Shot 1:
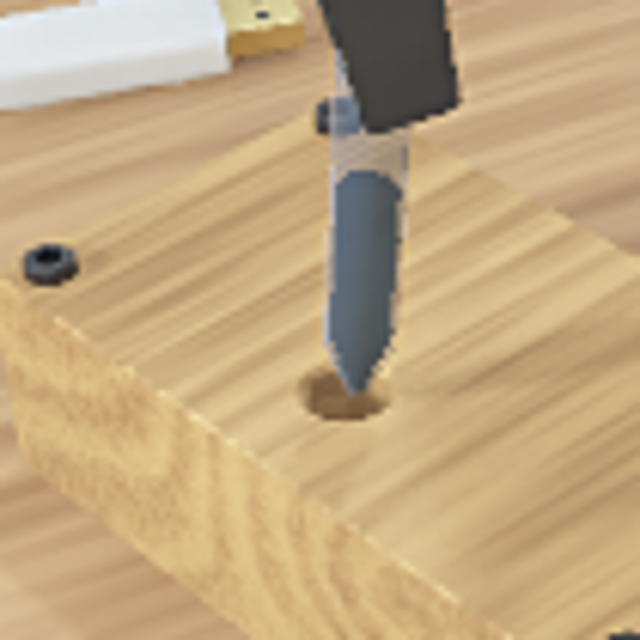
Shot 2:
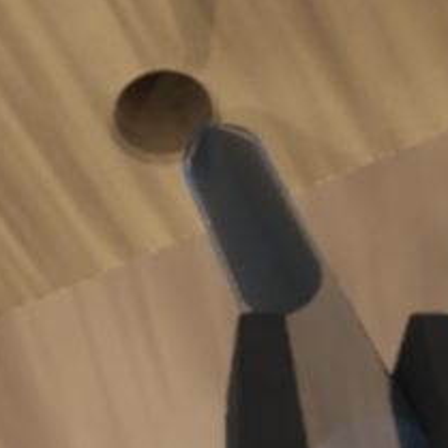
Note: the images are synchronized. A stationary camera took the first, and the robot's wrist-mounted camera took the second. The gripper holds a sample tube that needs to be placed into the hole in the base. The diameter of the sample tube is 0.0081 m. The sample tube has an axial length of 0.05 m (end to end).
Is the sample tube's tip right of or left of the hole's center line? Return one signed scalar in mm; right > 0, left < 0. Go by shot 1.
0.9

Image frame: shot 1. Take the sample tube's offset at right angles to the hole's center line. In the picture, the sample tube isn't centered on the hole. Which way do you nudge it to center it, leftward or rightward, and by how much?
Leftward, 0.9 mm

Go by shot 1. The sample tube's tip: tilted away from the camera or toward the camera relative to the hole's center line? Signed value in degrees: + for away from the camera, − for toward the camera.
5.9

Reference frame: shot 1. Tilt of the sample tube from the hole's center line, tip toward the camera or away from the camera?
away

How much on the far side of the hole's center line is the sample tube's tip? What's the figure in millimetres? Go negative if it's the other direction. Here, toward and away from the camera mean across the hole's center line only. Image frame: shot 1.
-4.2

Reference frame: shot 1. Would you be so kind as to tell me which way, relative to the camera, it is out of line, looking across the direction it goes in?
Toward the camera

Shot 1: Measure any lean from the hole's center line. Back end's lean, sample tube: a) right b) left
a

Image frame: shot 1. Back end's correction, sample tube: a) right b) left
b
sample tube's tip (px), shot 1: (356, 390)
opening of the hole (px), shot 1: (348, 389)
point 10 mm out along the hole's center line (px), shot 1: (342, 317)
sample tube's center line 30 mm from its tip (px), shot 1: (369, 176)
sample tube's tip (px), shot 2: (207, 128)
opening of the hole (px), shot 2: (163, 117)
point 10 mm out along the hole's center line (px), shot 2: (169, 169)
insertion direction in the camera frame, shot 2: [0.01, -0.54, 0.84]
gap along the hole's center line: 2.8 mm
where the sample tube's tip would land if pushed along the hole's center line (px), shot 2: (205, 114)
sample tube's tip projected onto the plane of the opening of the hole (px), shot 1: (358, 410)

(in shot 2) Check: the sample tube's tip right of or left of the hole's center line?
right

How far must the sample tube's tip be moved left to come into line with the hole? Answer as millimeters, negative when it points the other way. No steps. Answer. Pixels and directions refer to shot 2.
4.2
